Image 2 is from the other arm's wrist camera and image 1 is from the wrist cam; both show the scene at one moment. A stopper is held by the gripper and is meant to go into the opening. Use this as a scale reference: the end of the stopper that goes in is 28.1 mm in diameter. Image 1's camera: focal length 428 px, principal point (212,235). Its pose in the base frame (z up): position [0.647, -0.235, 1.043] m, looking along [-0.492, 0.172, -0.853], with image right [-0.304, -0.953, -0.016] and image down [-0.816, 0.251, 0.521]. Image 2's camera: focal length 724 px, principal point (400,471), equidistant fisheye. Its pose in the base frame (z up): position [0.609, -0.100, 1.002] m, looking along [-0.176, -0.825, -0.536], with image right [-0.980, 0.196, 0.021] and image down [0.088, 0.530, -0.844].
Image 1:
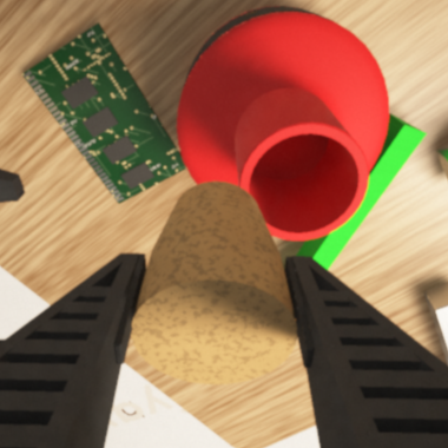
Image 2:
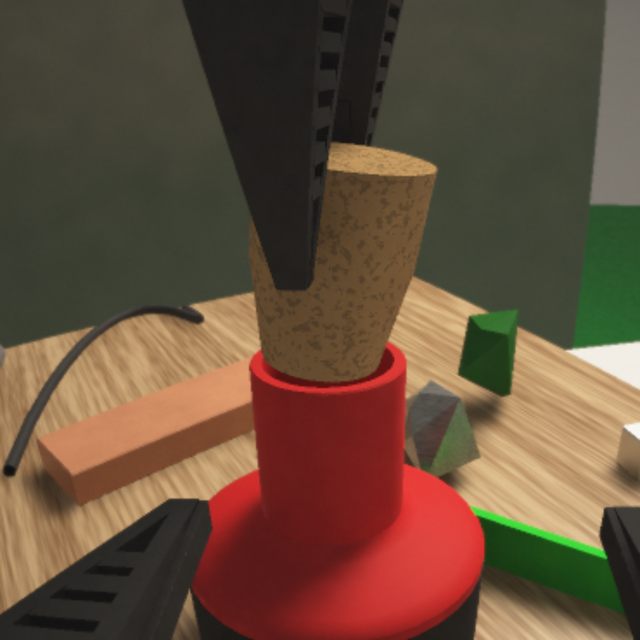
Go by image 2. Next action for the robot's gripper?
Tilt the stopper's tail end 8 degrees left, pivoting on its leading end. Move the stopper 1.4 mm right and 23.0 mm away from the camera. Then guide it straight in.
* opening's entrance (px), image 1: (303,186)
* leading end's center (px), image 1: (216,218)
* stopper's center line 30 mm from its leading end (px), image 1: (214,312)
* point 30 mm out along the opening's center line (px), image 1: (327,249)
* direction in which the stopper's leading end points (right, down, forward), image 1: [0.02, -0.63, 0.78]
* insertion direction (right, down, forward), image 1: [0.02, -0.52, 0.85]
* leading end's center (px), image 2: (320,354)
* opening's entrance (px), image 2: (327,359)
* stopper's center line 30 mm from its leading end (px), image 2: (340,192)
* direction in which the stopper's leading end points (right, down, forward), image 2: [-0.15, 0.82, 0.54]
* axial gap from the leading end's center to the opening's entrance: 10.9 mm
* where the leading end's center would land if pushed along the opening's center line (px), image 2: (322,408)
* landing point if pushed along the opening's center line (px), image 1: (216,198)

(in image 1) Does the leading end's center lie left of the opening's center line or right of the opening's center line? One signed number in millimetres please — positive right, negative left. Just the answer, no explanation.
-23.0

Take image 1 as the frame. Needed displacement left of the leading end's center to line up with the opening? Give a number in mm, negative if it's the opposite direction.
-23.0

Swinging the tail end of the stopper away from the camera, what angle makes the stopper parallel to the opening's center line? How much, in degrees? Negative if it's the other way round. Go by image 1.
-8
